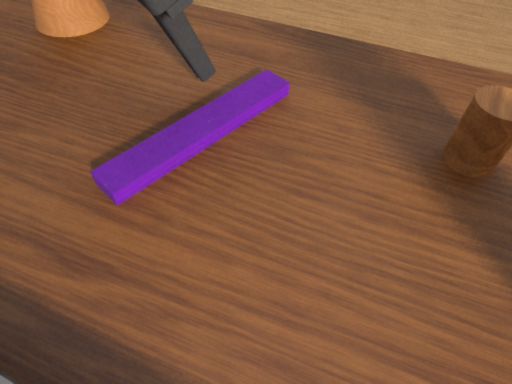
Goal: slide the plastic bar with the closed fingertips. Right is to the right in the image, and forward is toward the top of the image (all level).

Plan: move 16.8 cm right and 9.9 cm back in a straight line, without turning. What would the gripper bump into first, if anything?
The plastic bar
